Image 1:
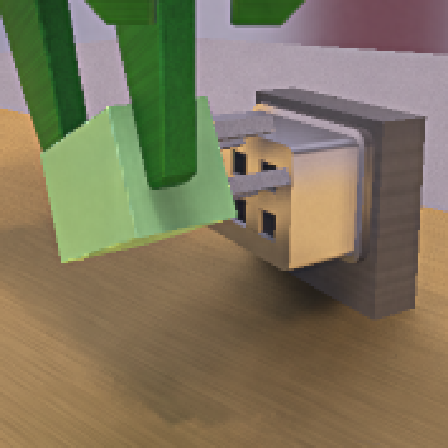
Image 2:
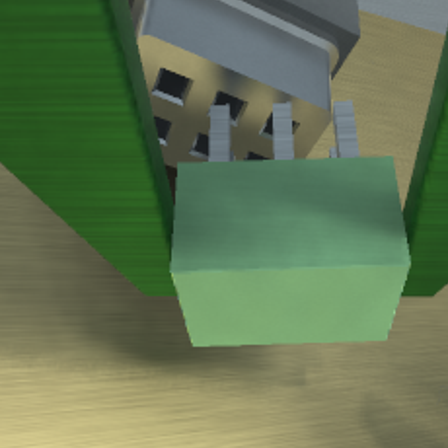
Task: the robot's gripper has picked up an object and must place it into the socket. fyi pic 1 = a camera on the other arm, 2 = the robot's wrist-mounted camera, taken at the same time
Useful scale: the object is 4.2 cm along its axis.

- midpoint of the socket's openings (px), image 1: [238, 187]
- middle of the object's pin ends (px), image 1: [245, 163]
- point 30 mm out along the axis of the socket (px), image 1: [133, 205]
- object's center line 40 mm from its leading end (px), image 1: [93, 189]
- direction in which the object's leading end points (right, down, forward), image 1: [0.84, -0.07, 0.54]
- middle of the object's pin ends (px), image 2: [281, 133]
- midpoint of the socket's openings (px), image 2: [217, 129]
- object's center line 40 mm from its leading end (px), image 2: [289, 298]
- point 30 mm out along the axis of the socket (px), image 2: [206, 237]
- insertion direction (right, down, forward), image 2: [0.02, -0.86, 0.51]
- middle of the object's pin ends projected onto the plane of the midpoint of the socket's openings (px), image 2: [282, 114]
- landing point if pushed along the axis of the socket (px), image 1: [265, 160]
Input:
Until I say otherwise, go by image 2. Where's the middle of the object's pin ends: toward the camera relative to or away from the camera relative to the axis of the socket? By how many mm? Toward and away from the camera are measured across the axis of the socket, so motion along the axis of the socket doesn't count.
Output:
toward, 5.3 mm
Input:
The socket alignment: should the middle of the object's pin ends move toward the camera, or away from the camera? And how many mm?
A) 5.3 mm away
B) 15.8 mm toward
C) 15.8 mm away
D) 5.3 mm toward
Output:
A
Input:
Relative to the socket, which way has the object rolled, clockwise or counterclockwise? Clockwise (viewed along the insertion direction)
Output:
counterclockwise
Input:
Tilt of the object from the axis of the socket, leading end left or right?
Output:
left
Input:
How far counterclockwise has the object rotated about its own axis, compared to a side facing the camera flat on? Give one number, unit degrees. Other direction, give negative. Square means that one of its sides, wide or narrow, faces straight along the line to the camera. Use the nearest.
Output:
-2
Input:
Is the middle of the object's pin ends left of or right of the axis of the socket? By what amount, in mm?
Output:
right, 13.6 mm
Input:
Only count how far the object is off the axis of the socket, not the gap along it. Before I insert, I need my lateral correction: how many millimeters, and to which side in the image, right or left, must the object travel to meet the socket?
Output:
13.6 mm, left
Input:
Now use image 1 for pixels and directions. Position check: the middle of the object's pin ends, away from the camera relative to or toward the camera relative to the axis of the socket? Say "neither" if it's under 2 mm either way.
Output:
toward
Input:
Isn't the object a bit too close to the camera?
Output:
Yes
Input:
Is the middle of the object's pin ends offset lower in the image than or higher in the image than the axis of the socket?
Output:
higher
